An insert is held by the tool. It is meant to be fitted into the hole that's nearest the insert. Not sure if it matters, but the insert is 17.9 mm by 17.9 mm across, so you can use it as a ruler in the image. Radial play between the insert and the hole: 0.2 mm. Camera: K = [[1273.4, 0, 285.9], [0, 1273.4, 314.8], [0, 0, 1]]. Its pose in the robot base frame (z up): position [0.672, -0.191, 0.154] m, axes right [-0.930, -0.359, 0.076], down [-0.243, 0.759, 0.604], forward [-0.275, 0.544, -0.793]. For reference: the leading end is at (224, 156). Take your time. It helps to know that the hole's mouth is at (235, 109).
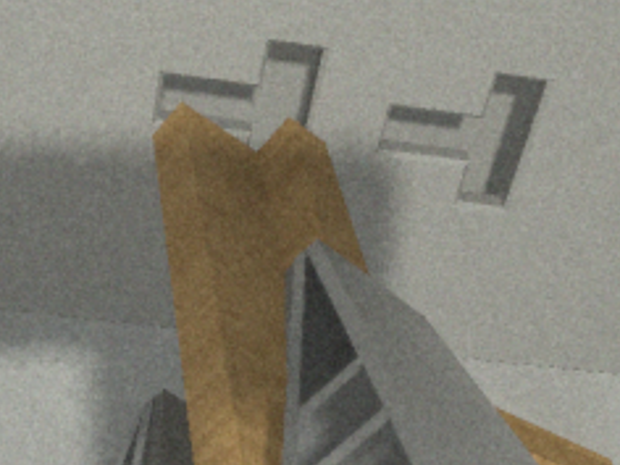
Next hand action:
Swing the insert's rear end 3.9° left, pivoting on its leading end. Twist it 29.8° counterclockwise, as seen from its rear end. Move the insert 1.8 mm right and 5.7 mm to the near side. Then guide it straight in.
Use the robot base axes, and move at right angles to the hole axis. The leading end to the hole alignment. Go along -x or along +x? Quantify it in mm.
+x, 0.7 mm
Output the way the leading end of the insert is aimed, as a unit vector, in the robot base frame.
[0.07, 0.01, -1.00]
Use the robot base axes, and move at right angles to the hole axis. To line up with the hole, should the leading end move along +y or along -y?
-y
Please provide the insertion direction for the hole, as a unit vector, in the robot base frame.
[0.00, 0.00, -1.00]
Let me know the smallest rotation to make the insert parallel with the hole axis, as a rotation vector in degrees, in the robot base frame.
[0, 4, 0]
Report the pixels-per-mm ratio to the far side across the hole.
7.4
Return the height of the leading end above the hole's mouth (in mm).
1.0 mm
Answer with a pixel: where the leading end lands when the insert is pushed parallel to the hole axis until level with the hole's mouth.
(224, 152)
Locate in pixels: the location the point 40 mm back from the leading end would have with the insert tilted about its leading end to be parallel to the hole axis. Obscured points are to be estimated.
(239, 361)
